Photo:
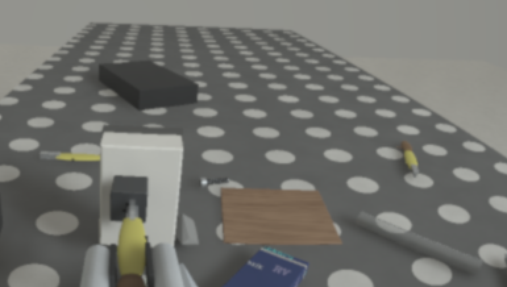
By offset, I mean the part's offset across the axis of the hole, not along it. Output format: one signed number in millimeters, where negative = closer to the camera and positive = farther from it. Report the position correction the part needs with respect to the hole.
3

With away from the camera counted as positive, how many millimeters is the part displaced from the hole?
-3 mm

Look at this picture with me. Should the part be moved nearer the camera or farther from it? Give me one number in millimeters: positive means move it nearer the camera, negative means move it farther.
-3 mm

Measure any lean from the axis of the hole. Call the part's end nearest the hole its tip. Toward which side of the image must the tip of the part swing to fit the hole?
Right

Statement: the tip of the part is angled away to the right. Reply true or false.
false

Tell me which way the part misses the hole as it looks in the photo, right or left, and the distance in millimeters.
Right, 2 millimeters

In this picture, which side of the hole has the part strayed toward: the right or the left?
It has strayed toward the right.
